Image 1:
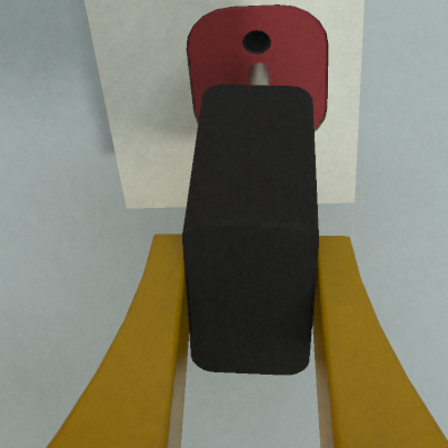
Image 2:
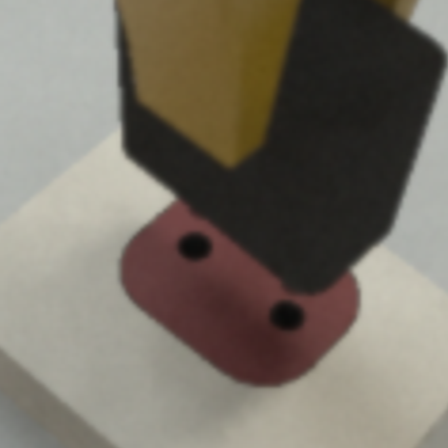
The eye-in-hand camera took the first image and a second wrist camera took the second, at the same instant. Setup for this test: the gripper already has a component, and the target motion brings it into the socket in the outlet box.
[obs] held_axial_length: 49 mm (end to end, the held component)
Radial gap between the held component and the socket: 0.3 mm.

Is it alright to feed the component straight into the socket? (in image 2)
Not yet. Turn the component 2.8° counterclockwise, as seen from its rear end. Then push it straight in.
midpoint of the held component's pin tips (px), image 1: (258, 108)
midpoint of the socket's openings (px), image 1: (258, 79)
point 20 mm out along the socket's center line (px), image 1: (259, 141)
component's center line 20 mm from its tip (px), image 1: (255, 177)
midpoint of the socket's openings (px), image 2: (240, 280)
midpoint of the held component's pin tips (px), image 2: (247, 246)
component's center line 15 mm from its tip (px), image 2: (255, 186)
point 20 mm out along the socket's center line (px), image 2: (252, 203)
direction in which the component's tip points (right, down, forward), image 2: [-0.05, 0.36, 0.93]
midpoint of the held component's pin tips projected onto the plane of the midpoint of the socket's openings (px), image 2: (242, 281)
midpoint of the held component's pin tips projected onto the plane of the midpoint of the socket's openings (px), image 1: (258, 80)
